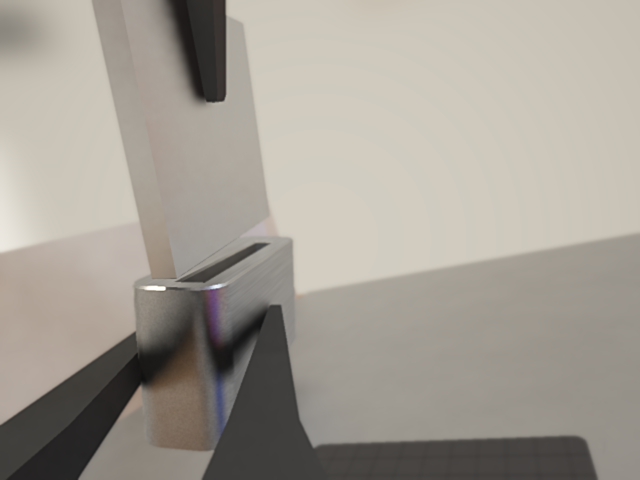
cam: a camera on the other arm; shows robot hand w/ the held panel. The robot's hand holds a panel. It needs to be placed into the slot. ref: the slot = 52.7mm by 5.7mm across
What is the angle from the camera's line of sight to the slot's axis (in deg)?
79.4 degrees
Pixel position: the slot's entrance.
(235, 256)
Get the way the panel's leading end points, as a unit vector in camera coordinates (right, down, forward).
[0.11, 0.96, 0.26]
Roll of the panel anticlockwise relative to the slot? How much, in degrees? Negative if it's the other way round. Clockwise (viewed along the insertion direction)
-4.3
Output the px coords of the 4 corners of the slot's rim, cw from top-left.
(177, 281), (255, 241), (273, 241), (203, 282)
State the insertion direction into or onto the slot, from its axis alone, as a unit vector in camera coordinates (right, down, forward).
[0.02, 0.99, 0.15]
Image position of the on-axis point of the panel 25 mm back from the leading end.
(206, 136)
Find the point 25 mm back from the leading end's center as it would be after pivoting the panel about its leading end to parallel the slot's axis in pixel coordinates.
(218, 136)
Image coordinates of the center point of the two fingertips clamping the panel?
(199, 104)
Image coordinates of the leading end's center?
(224, 240)
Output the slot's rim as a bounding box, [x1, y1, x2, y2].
[177, 241, 273, 282]
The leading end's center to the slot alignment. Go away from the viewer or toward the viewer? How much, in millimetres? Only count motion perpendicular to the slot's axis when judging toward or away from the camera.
away, 6.3 mm
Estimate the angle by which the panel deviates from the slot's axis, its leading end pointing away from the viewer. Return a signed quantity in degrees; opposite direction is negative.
5.0
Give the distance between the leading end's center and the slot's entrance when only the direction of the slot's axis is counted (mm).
5.3 mm
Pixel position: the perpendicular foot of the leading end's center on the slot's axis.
(234, 236)
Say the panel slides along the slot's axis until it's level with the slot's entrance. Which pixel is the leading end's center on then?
(225, 262)
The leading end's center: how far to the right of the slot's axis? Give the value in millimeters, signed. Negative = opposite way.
-2.6
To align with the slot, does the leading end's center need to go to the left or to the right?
right
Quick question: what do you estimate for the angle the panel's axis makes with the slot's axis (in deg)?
7.9 degrees
